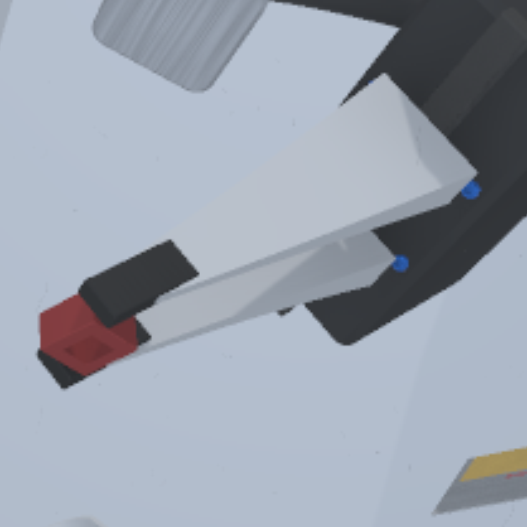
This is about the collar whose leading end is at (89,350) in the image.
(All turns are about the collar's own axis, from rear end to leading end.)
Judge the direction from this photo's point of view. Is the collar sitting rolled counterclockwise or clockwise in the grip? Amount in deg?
28 degrees clockwise
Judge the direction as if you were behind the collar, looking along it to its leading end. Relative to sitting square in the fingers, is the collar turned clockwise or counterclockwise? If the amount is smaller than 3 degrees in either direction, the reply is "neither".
Counterclockwise
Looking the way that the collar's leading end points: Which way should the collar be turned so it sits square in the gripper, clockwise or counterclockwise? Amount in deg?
28 degrees clockwise
